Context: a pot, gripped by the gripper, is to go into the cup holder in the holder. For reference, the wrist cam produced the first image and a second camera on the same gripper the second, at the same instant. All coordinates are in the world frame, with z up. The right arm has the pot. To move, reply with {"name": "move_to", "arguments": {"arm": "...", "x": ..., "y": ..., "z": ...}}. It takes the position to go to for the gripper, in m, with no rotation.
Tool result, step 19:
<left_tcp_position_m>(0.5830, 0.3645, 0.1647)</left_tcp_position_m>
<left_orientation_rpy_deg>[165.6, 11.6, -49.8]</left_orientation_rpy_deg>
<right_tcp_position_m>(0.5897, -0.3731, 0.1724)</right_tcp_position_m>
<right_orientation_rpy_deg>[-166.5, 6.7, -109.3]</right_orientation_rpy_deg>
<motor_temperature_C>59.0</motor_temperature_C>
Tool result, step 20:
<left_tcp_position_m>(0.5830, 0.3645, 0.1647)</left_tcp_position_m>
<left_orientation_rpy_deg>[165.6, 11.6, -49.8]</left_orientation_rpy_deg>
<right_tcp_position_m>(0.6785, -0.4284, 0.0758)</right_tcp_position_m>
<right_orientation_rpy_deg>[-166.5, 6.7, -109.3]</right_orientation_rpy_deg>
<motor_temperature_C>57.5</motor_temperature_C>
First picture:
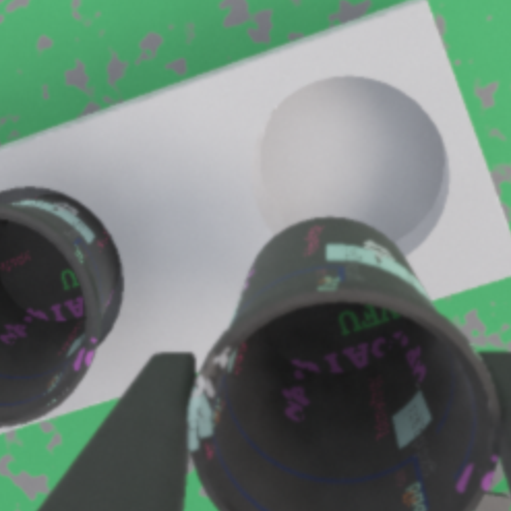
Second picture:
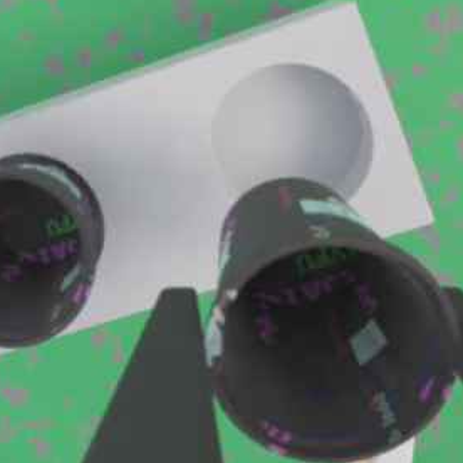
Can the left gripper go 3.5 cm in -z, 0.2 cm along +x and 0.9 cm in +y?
{"name": "move_to", "arguments": {"arm": "left", "x": 0.5850, "y": 0.3735, "z": 0.1297}}
